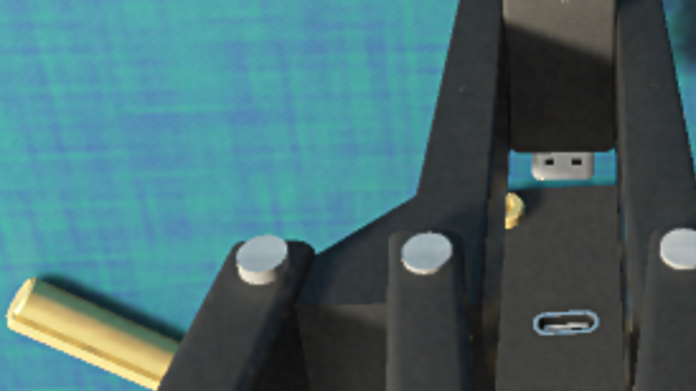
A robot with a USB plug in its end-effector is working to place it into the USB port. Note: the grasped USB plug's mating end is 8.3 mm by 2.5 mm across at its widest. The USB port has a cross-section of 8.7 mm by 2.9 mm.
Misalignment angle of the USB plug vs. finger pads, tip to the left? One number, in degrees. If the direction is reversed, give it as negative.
0
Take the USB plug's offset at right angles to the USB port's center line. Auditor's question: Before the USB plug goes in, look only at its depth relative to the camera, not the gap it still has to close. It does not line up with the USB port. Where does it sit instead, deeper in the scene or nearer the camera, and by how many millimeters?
Nearer the camera, 2 mm
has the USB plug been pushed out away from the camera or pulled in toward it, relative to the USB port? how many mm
pulled in toward the camera, 2 mm
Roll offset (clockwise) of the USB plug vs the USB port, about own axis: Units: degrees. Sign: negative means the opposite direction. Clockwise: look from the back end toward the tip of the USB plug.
3
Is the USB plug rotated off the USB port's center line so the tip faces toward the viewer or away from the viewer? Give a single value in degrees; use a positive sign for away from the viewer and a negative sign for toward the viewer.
0
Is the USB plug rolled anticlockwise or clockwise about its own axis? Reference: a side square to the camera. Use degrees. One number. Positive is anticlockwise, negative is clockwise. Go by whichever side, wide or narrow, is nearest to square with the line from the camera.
-1
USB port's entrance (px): [565, 322]
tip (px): [563, 174]
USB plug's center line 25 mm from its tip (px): [560, 24]
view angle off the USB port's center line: 41°
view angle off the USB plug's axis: 47°
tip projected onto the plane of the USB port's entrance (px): [566, 336]
